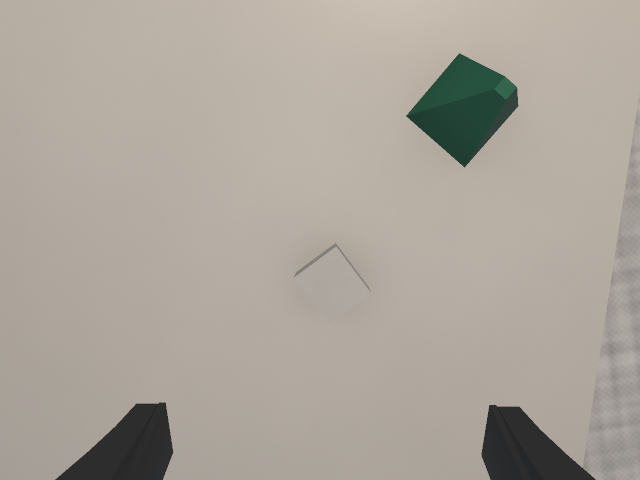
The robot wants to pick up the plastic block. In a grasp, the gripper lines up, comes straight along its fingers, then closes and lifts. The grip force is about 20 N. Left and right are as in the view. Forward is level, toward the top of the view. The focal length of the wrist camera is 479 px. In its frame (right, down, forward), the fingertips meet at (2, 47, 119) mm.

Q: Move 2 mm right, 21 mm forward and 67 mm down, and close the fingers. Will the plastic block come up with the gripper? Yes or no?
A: No

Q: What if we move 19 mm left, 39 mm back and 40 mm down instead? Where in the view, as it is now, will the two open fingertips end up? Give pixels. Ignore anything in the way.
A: (157, 474) and (385, 476)

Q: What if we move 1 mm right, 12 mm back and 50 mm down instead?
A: (219, 388) and (439, 390)

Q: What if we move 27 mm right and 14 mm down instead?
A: (284, 402) and (567, 404)

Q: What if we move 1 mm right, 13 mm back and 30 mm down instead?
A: (207, 416) and (456, 418)

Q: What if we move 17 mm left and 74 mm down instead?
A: (188, 333) and (381, 334)

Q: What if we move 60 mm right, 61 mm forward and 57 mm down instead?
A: (386, 180) and (610, 180)
